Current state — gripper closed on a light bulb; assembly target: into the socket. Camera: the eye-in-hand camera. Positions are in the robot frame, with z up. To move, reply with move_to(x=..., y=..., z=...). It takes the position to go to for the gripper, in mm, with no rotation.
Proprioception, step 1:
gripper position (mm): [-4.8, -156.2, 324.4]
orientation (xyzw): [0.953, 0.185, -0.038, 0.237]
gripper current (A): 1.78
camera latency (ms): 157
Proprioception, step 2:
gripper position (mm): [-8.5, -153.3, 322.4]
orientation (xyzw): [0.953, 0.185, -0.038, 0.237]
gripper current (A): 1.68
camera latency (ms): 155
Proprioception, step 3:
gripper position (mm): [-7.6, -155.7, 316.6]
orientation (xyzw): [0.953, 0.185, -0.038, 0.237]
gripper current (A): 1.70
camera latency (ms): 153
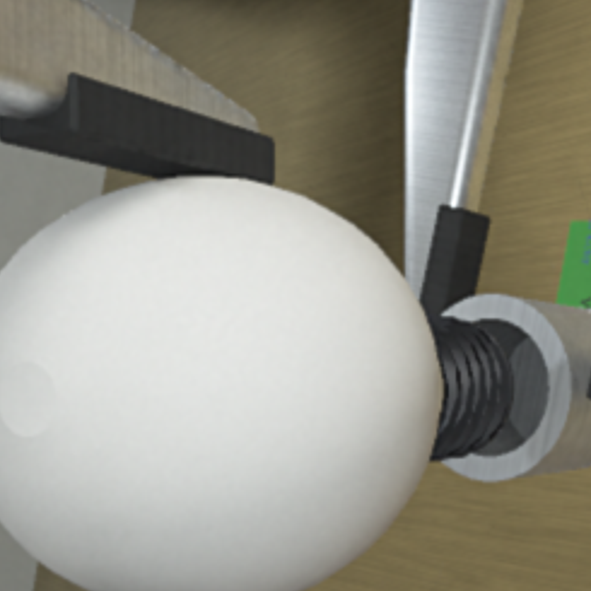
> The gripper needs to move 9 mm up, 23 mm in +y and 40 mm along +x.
move_to(x=32.4, y=-132.7, z=325.6)
